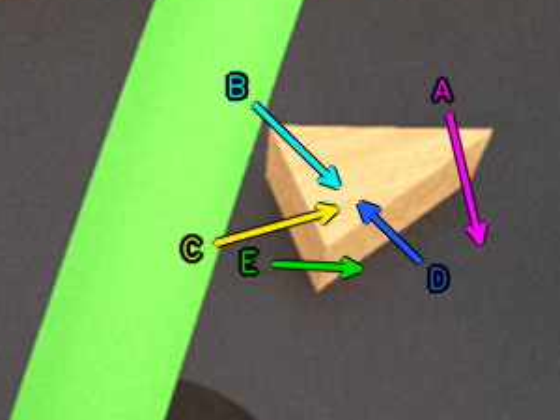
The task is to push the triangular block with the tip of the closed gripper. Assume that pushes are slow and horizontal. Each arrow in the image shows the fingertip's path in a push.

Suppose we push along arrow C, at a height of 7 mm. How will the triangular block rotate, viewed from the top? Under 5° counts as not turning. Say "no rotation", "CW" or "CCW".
no rotation
